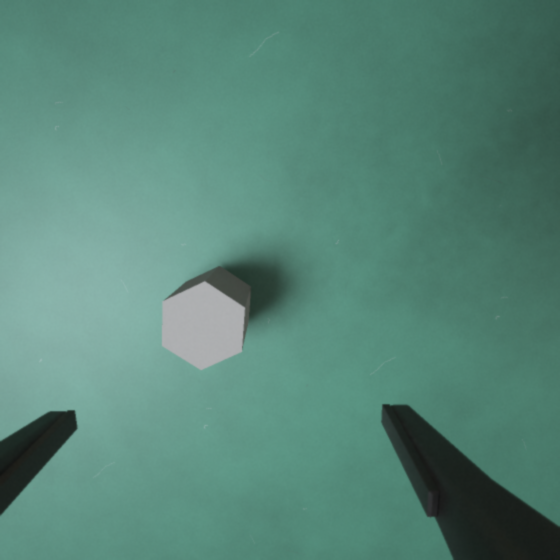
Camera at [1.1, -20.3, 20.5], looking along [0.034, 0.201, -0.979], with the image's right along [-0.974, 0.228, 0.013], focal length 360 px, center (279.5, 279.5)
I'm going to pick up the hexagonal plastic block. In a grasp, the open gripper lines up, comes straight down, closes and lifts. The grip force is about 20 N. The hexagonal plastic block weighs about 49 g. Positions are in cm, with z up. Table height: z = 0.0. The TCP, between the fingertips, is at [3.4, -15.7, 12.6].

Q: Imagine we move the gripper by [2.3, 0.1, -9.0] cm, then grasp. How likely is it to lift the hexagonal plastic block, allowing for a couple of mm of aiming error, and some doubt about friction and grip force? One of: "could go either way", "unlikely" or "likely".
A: likely
